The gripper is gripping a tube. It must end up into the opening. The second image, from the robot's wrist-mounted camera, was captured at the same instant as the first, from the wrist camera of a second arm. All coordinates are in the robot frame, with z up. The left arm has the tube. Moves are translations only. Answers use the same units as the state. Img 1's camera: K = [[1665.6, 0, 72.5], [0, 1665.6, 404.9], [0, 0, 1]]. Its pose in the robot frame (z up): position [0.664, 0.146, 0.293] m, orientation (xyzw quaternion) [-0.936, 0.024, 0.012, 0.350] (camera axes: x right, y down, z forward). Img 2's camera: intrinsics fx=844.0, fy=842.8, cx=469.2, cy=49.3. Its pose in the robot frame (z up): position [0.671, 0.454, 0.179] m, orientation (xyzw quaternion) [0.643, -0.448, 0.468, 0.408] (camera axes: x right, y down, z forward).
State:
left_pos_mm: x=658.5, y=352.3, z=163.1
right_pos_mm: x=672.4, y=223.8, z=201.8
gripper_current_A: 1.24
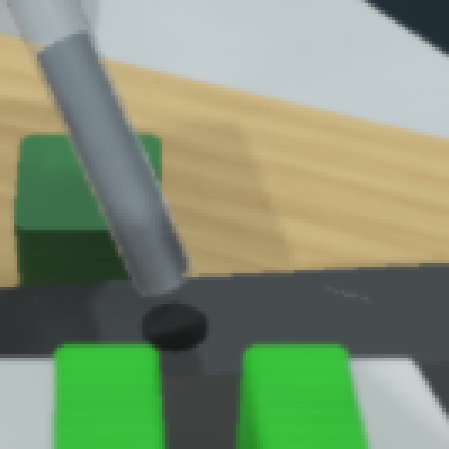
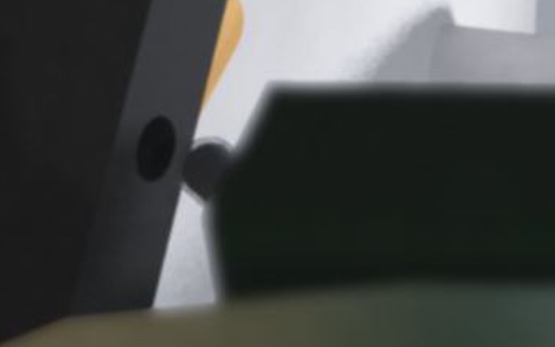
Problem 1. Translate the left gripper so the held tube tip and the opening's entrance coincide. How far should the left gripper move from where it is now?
x=1.1, y=-1.2, z=-9.2

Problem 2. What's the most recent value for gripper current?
1.24 A
